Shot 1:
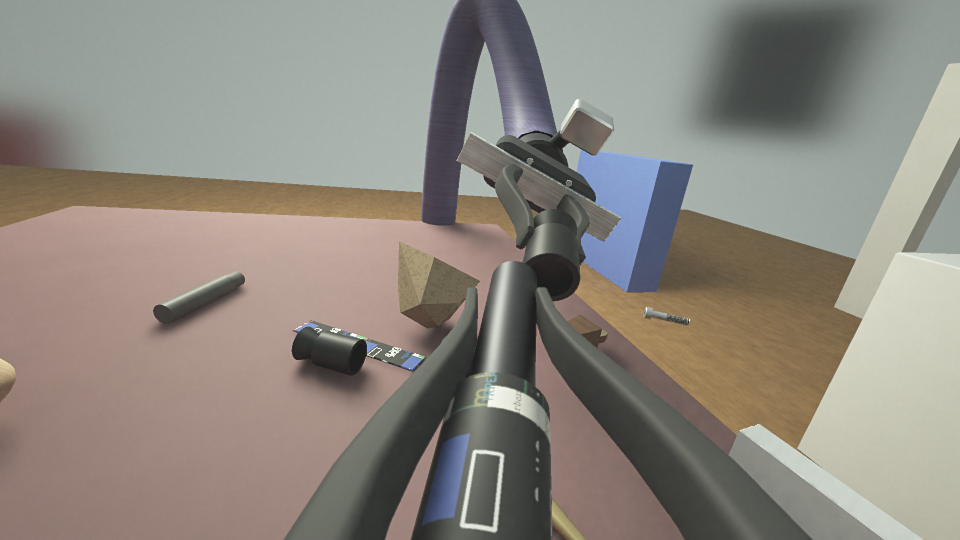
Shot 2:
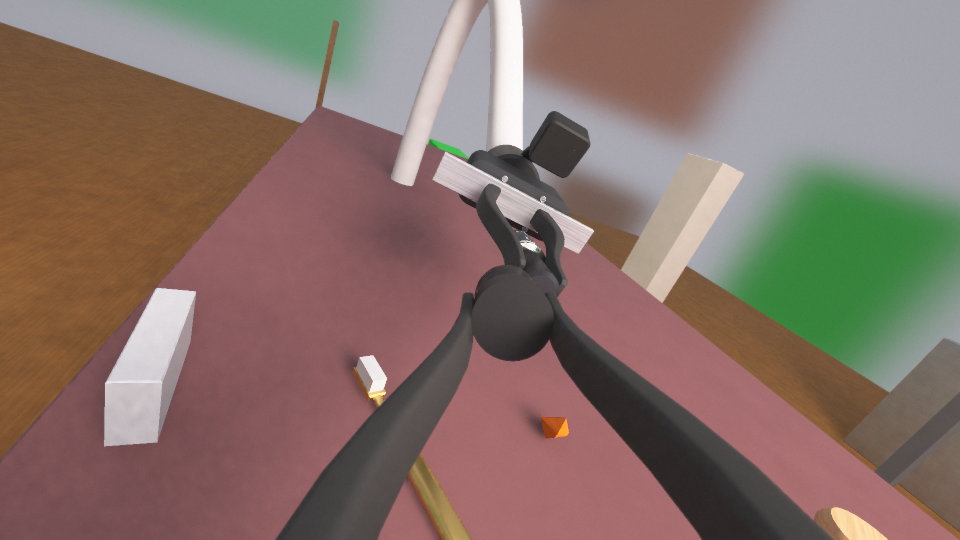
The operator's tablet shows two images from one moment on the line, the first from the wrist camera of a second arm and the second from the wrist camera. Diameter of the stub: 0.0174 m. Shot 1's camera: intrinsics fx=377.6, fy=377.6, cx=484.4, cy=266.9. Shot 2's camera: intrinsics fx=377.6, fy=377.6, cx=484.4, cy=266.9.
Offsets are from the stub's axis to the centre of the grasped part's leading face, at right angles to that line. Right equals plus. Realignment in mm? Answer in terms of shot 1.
-14 mm
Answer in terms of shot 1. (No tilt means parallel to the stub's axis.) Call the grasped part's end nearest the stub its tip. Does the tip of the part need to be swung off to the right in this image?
Yes.
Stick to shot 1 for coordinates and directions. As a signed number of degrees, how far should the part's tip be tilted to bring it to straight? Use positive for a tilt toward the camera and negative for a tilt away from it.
+5°
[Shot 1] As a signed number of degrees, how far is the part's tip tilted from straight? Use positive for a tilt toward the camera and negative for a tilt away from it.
-5°
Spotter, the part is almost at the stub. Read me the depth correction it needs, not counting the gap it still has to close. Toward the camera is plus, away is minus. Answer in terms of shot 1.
+6 mm
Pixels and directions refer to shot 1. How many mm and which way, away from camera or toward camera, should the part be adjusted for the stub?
6 mm toward the camera.
